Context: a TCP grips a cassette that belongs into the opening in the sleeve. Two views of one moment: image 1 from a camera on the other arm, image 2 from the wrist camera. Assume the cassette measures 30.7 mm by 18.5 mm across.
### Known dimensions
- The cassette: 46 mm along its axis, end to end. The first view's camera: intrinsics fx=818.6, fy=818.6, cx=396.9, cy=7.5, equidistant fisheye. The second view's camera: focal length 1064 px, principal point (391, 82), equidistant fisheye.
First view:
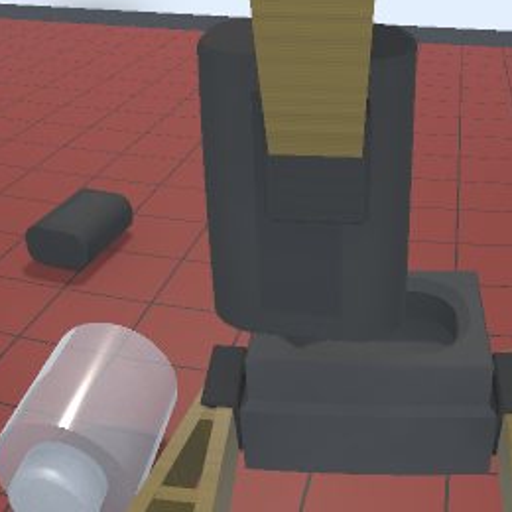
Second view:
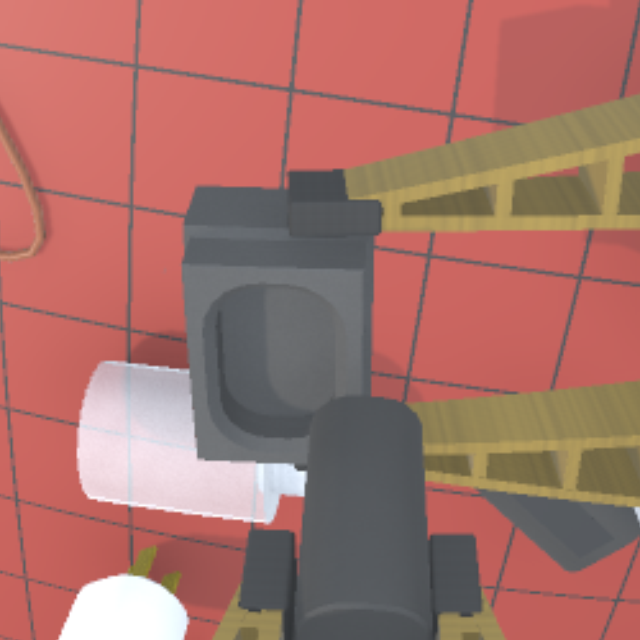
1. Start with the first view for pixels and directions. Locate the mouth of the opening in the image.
(370, 312)
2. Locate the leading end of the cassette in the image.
(310, 305)
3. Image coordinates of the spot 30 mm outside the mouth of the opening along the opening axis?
(373, 171)
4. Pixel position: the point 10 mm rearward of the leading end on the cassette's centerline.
(309, 254)
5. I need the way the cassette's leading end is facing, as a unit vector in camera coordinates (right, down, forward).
[-0.03, 0.96, 0.26]
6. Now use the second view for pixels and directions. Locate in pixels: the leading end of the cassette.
(362, 464)
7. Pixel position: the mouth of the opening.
(275, 373)
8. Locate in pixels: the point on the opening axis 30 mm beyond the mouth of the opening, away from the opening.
(259, 488)
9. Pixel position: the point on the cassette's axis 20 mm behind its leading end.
(360, 547)
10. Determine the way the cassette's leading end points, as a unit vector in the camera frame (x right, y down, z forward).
[-0.01, -0.35, 0.94]
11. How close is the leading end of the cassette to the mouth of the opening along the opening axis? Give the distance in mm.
13 mm
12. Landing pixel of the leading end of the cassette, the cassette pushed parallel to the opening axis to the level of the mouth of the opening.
(363, 419)
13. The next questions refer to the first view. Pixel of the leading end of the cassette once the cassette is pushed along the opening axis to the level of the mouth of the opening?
(312, 363)
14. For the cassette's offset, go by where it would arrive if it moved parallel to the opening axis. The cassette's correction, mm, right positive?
10 mm
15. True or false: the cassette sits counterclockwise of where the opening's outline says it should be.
False.
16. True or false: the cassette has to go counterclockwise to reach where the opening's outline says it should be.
True.
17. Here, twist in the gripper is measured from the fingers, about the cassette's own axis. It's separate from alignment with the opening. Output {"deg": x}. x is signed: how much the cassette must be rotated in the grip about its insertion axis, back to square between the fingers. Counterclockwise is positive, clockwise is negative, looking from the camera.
{"deg": 4}
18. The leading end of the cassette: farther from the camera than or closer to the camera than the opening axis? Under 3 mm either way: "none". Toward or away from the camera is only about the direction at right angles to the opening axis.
Closer
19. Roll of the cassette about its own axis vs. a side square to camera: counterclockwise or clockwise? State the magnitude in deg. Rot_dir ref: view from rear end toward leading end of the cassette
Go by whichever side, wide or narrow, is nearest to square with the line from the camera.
9° clockwise
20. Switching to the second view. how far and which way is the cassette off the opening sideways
16 mm right
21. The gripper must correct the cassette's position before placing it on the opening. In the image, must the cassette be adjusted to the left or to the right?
To the left
